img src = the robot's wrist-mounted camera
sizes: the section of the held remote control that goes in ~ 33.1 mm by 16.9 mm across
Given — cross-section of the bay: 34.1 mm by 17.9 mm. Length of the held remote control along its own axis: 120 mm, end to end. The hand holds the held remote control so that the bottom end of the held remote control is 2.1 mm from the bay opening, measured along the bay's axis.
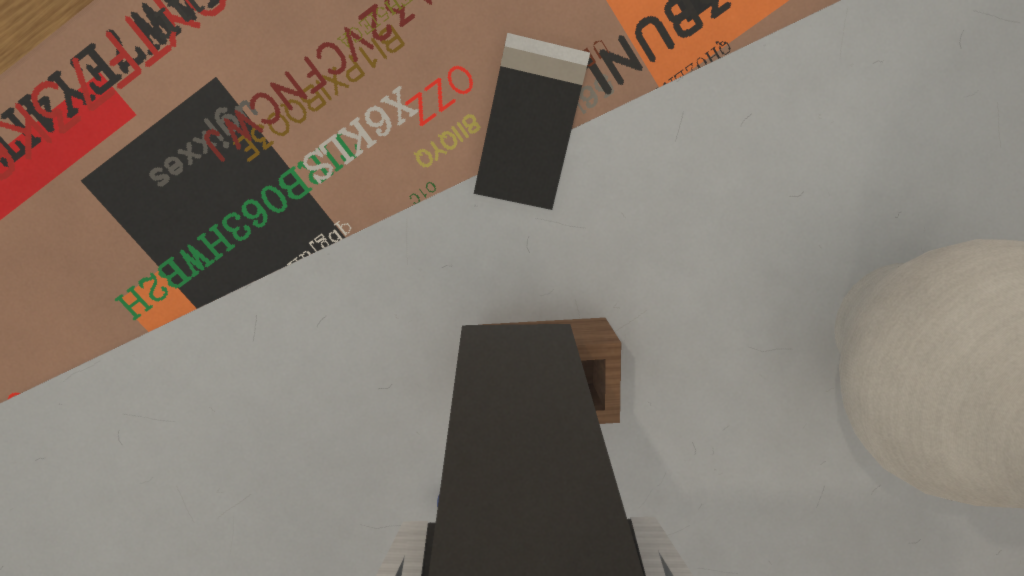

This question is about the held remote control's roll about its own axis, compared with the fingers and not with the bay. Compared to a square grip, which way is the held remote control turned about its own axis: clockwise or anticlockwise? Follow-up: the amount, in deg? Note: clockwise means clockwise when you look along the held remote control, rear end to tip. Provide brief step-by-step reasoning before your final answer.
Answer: Across its tip, its midline runs from [465, 350] to [566, 348]
Square in the fingers, that would run from [465, 350] to [566, 348]
So it's rolled about 0°
=> 0°

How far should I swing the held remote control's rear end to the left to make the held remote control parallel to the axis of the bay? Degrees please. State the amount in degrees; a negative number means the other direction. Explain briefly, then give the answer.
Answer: Tip at [516, 349]
50 mm back along its center line: [521, 422]
If it were straight, that would be at [534, 424]
The difference has a component of 12.4 px to the left
At about 4.06 px/mm, that's 12.4 / 4.06 = 3.1 mm
Its rear end leans asin(3.1 / 50) = 4° that way, so its tip points to the right
=> -4

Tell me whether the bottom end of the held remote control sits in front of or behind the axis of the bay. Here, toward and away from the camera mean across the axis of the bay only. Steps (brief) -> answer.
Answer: Tip at [516, 349], bay at [552, 388]
Gap along the axis ≈ 2.1 mm
Pushed straight in, it lands at [515, 346]
Its miss has a component of 50.1 px toward the viewer
Scale that way ≈ 2.91 px/mm
Offset = 50.1 / 2.91 = 17.2 mm
=> in front

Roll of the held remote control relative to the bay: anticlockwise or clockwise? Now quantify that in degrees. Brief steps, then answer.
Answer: Across its tip, its midline runs from [465, 350] to [566, 348]
Matched to the bay, that would run from [465, 351] to [566, 347]
So it's rolled about 1° clockwise
=> clockwise, 1°

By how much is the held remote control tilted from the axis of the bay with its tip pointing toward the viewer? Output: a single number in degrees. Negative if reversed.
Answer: -2

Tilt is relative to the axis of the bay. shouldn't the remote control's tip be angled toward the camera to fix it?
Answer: yes

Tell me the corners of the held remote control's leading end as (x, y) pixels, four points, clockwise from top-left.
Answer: [465, 327], [566, 325], [566, 371], [466, 372]

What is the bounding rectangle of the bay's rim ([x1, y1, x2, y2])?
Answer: [498, 359, 605, 417]

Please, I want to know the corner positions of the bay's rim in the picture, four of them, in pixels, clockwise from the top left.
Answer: [498, 365], [605, 359], [605, 410], [500, 417]

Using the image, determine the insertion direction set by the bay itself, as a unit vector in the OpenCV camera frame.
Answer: [-0.09, -0.29, 0.95]

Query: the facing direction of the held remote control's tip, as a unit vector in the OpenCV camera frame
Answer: [-0.02, -0.28, 0.96]

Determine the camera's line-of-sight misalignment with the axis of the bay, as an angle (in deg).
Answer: 26°
